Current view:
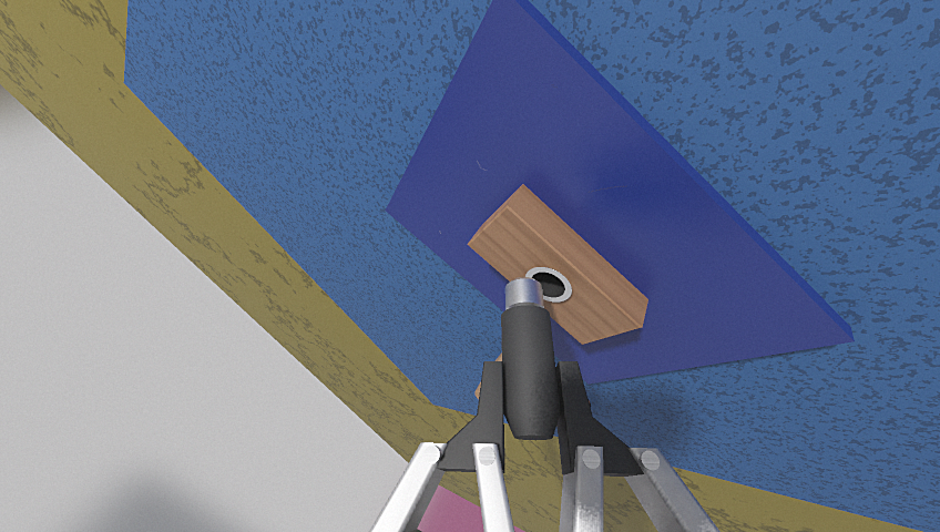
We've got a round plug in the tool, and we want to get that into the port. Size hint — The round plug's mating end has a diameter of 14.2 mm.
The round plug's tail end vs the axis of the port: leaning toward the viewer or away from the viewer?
Away
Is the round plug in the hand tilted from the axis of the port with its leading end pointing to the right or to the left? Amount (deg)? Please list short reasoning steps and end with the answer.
Leading end at (523, 283)
50 mm back along its center line: (532, 422)
If it were straight, that would be at (461, 395)
The difference has a component of 76.7 px to the right
At about 3.36 px/mm, that's 76.7 / 3.36 = 22.8 mm
Its tail end leans asin(22.8 / 50) = 27° that way, so its leading end points to the left
So: 27° left
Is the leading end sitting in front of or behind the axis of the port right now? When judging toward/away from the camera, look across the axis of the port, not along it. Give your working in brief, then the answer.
Leading end at (523, 283), port at (547, 285)
Gap along the axis ≈ 9.7 mm
Pushed straight in, it lands at (532, 267)
Its miss has a component of 9.0 px toward the viewer
Scale that way ≈ 1.6 px/mm
Offset = 9.0 / 1.6 = 5.6 mm
So: In front
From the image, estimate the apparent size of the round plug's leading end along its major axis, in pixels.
26
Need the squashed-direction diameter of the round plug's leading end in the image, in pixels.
13
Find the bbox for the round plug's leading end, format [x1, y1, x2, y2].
[510, 276, 536, 289]
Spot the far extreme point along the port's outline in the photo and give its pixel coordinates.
(542, 294)
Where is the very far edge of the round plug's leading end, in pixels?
(519, 289)
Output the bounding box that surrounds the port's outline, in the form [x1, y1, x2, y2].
[531, 272, 565, 297]
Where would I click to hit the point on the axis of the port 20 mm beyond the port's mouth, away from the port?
(530, 321)
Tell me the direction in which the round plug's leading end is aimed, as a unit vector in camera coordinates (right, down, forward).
[0.03, -0.84, 0.55]
